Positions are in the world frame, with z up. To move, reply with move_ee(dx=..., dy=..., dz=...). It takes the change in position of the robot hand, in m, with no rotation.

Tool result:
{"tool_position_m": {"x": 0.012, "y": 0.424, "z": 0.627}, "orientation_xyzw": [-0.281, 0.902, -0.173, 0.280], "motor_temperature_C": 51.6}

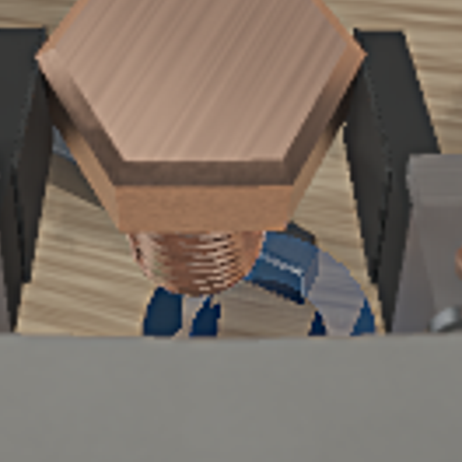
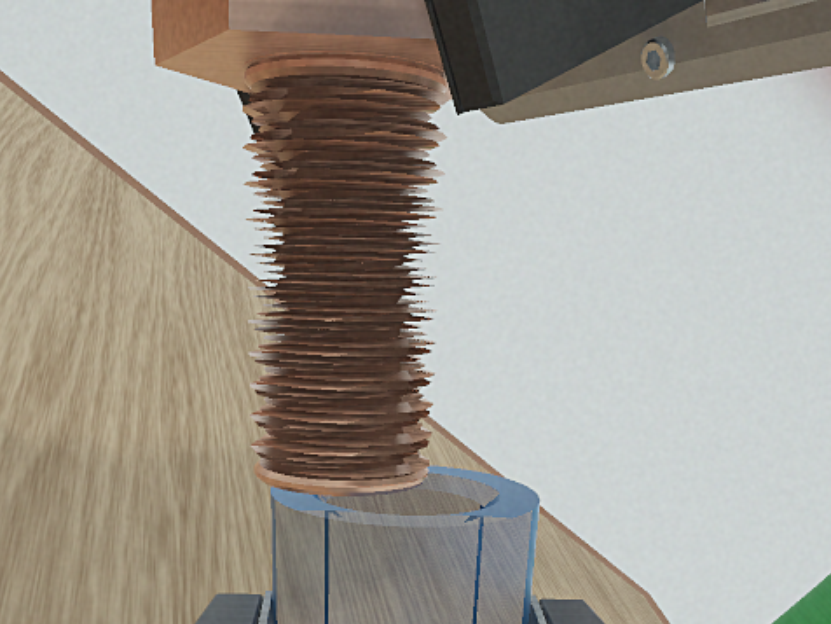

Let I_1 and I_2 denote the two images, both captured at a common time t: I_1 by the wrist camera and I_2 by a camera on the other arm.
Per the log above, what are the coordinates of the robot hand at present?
{"x": 0.012, "y": 0.424, "z": 0.627}
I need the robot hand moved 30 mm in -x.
move_ee(dx=-0.030, dy=0.000, dz=0.000)
